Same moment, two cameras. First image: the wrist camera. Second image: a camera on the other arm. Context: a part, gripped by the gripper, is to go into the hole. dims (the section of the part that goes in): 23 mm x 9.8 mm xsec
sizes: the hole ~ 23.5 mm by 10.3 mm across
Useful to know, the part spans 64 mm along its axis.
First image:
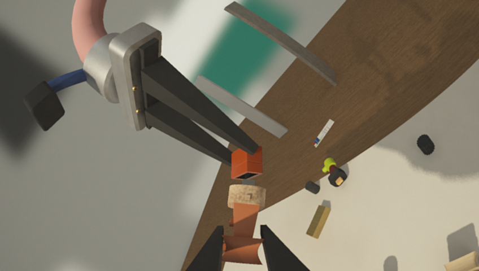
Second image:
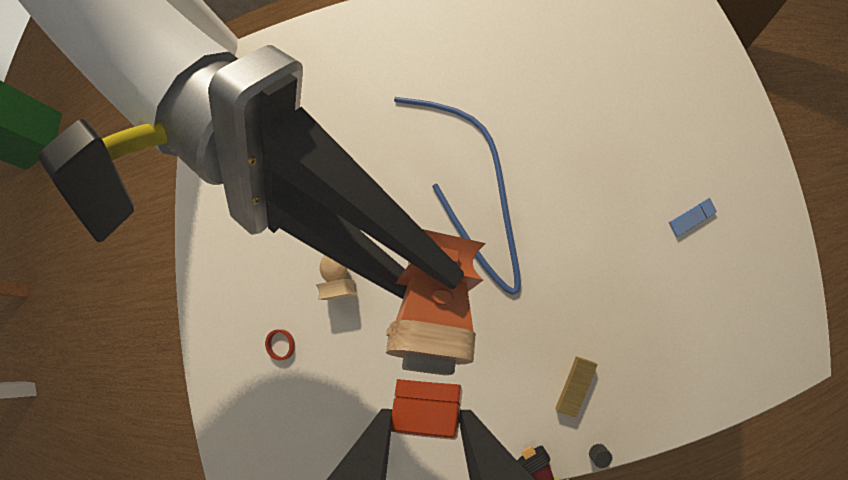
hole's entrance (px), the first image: [246, 176]
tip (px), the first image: [247, 182]
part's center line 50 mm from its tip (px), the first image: [241, 243]
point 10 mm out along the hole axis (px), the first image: [246, 187]
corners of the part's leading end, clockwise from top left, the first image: [242, 178], [254, 180], [252, 186], [241, 185]
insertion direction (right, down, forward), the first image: [0.01, -0.91, 0.41]
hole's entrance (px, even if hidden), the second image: [430, 385]
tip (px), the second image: [427, 372]
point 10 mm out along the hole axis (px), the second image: [432, 364]
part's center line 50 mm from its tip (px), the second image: [438, 272]
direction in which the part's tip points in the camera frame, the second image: [-0.11, 0.90, -0.43]
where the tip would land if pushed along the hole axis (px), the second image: [426, 384]
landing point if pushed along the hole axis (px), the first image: [247, 175]

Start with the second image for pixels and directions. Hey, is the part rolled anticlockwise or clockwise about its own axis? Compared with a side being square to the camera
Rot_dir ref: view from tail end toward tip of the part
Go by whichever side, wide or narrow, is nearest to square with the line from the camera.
anticlockwise

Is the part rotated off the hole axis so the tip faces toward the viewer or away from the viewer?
away

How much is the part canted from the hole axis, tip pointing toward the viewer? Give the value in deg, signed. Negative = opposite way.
-6.1

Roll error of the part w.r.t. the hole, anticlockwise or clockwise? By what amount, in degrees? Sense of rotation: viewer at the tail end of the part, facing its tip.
anticlockwise, 24.9 degrees

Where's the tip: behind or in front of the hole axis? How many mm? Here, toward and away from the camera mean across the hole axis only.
behind, 1 mm

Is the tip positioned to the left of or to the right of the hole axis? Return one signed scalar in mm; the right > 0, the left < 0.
-2

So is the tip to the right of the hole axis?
no
